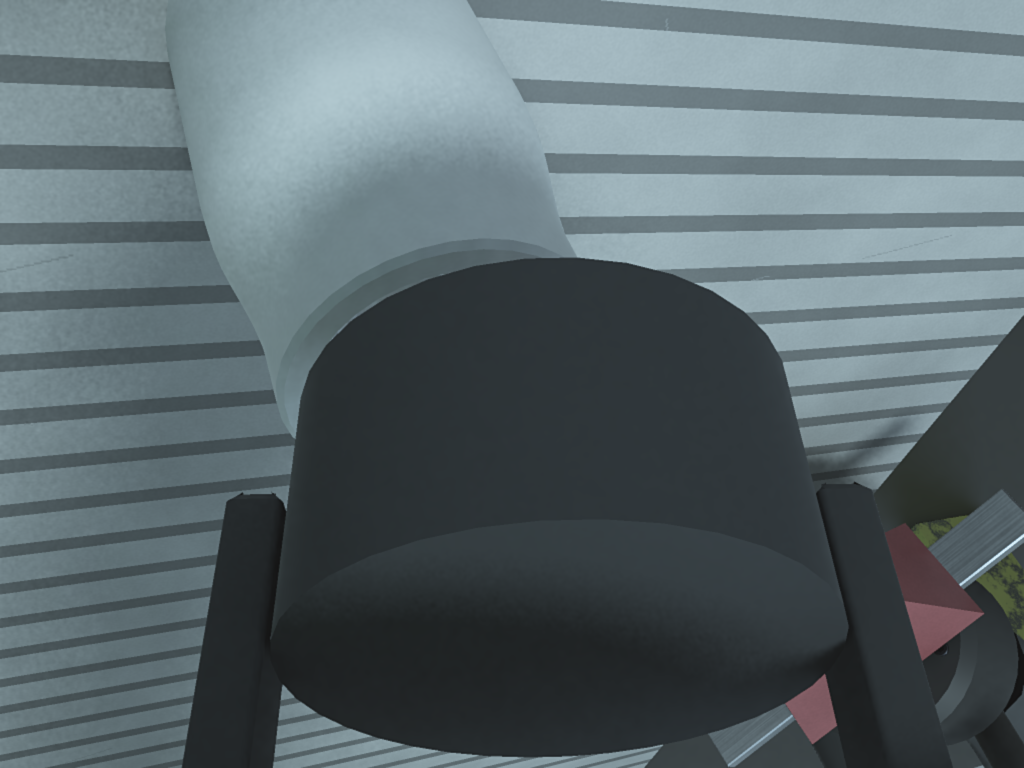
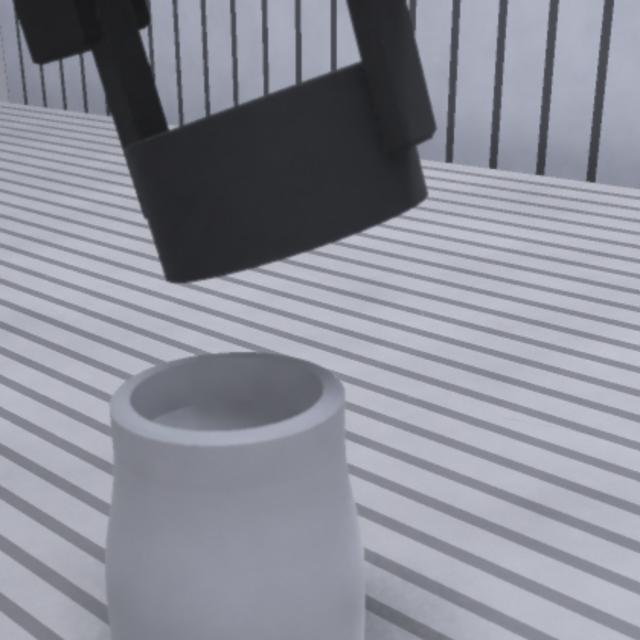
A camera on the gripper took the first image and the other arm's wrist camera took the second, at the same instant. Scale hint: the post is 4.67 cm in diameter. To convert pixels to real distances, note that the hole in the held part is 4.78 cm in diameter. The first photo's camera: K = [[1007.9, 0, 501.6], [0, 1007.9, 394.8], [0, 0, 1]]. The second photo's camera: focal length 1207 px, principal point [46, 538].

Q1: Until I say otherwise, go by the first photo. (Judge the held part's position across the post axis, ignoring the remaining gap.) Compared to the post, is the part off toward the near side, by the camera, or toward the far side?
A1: Toward the near side, 18 mm.
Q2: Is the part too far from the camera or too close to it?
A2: Too close to the camera, by 18 mm.
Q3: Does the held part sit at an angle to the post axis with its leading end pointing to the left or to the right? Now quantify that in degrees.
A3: 17° right
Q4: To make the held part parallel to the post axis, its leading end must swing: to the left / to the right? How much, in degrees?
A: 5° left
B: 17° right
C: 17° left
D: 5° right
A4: C
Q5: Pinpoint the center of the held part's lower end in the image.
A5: [543, 428]
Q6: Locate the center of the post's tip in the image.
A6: [447, 373]
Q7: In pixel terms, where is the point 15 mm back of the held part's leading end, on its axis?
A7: [550, 549]
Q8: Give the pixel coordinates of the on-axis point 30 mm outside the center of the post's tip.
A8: [516, 554]
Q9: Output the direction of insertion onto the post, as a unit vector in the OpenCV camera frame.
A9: [-0.31, -0.74, 0.59]
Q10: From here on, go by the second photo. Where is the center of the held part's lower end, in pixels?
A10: [293, 238]
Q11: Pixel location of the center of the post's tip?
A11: [225, 392]
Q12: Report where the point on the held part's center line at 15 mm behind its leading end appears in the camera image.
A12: [272, 162]
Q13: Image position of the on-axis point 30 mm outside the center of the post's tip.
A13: [218, 243]
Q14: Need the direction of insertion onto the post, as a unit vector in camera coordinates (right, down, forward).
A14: [0.11, 0.87, 0.47]
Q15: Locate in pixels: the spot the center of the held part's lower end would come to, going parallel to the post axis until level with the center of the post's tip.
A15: [294, 363]
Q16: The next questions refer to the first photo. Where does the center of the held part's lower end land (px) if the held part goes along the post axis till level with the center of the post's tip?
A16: [472, 267]
